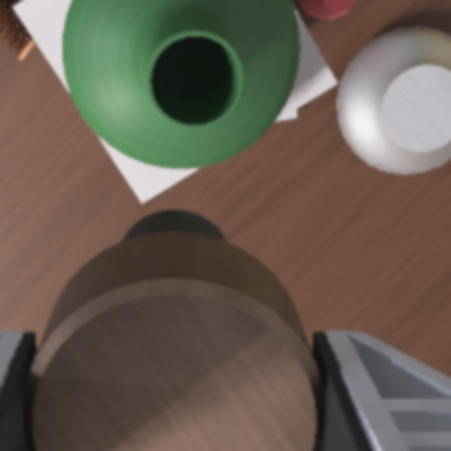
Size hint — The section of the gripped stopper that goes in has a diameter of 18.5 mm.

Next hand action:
Swing the gripped stopper's back end 2° right, pivoting on its leading end. Shift the gripped stopper 7 mm right and 14 mm up in the image. Then slide it straight in.
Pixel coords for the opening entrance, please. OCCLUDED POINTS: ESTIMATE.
(195, 81)
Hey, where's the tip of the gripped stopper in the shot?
(174, 265)
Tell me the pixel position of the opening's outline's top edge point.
(195, 35)
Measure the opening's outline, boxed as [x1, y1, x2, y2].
[150, 35, 239, 125]
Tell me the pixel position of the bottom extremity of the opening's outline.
(195, 125)
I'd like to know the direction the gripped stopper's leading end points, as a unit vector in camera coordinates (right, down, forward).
[0.00, -0.29, 0.96]
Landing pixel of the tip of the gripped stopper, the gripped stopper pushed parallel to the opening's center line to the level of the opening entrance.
(160, 144)
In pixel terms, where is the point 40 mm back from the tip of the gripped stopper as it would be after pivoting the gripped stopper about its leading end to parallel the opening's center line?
(191, 418)
